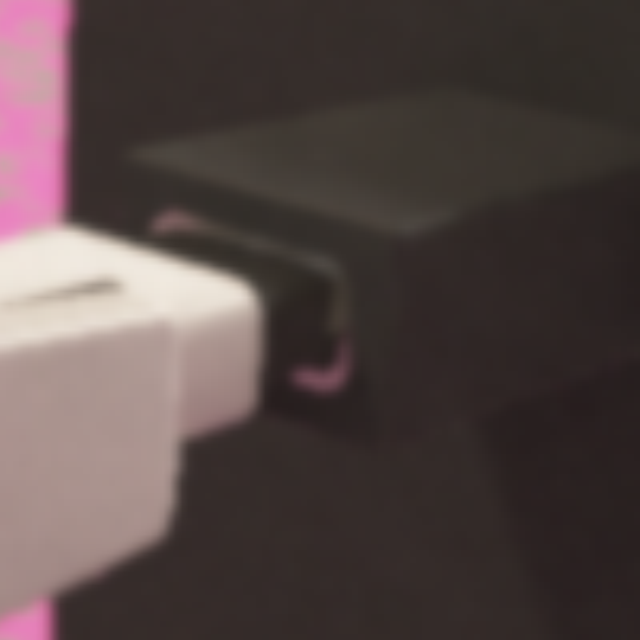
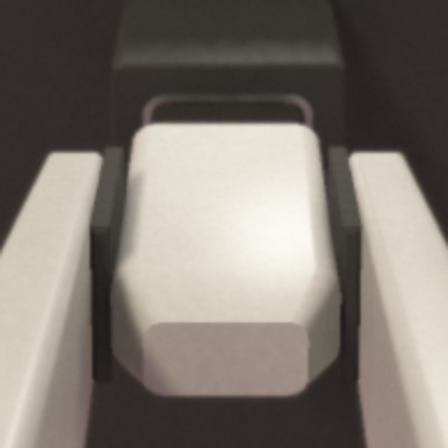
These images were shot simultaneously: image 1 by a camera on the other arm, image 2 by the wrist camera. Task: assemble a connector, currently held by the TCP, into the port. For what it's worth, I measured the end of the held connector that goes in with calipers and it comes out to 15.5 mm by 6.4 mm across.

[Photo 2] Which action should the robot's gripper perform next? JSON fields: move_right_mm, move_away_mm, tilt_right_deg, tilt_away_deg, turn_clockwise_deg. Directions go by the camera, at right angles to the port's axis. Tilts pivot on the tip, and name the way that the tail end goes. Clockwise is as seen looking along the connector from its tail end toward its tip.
{"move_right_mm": 0.2, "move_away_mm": 0.2, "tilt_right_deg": 0, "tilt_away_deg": 0, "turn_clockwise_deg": 0}
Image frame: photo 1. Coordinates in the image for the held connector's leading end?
(243, 296)
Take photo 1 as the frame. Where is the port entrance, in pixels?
(247, 299)
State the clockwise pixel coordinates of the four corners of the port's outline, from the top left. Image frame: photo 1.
(160, 221), (345, 276), (338, 381), (156, 321)
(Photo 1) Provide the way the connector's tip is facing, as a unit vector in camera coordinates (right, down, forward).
[0.59, -0.21, 0.78]
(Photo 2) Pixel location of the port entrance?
(228, 133)
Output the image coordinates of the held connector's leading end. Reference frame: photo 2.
(225, 132)
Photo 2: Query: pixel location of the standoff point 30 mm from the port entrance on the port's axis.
(228, 266)
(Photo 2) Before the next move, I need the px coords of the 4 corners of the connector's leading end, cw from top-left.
(151, 103), (299, 103), (298, 160), (152, 160)
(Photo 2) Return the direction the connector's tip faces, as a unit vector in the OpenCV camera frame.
[0.00, -0.21, 0.98]
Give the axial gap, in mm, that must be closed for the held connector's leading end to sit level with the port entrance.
0.2 mm
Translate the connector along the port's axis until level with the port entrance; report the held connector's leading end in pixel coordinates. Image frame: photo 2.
(225, 131)
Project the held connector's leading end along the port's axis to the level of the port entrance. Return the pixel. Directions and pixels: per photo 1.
(245, 296)
